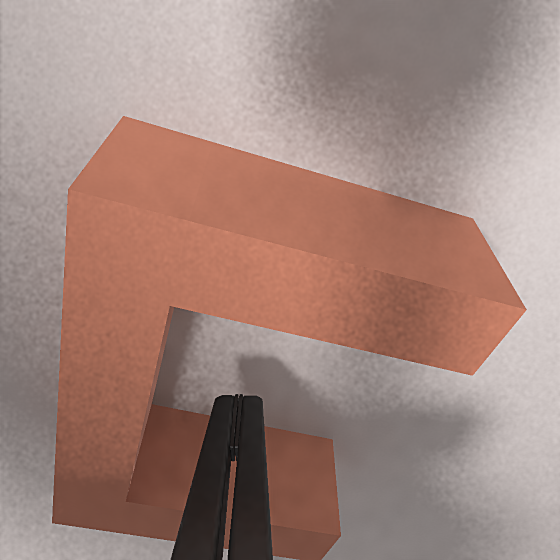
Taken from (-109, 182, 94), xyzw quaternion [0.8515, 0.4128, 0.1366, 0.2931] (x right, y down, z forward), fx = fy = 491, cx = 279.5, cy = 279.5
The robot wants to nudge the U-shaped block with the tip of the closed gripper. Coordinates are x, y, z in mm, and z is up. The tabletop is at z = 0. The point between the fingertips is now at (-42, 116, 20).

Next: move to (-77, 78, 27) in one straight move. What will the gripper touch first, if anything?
The U-shaped block

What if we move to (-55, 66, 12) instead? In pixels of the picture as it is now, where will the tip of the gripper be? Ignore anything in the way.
(75, 425)
